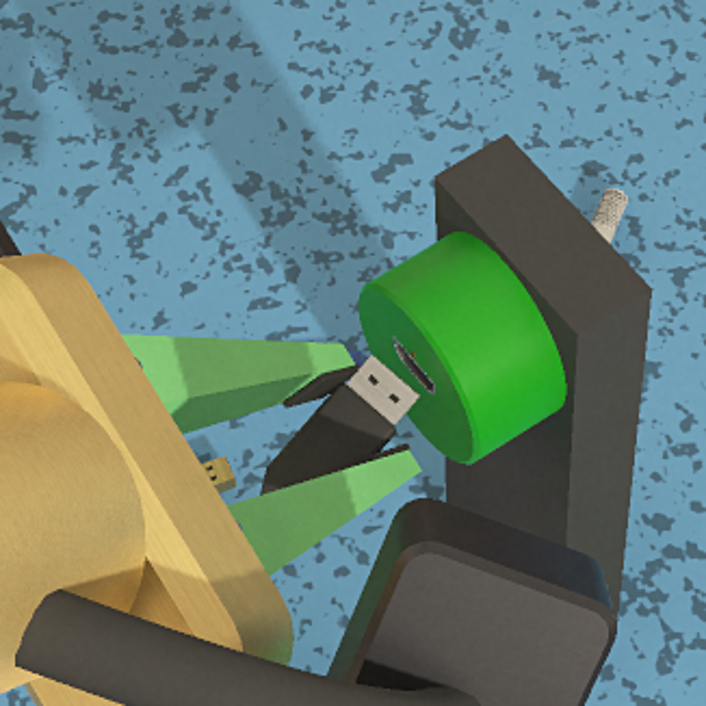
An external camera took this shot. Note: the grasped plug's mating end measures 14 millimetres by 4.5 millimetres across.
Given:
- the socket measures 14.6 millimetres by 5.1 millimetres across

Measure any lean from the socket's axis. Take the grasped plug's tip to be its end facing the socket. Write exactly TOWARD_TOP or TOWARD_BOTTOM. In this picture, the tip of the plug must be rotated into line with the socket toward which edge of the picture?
TOWARD_BOTTOM

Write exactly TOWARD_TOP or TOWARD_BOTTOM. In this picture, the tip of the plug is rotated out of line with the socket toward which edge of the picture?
TOWARD_TOP

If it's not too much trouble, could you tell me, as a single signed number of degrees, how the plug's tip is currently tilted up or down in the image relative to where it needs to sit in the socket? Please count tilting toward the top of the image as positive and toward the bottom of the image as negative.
+18°

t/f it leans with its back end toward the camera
false

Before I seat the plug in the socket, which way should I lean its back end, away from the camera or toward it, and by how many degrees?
Toward the camera, by 13 degrees.

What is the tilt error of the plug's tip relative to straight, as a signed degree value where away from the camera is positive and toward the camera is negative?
-13°
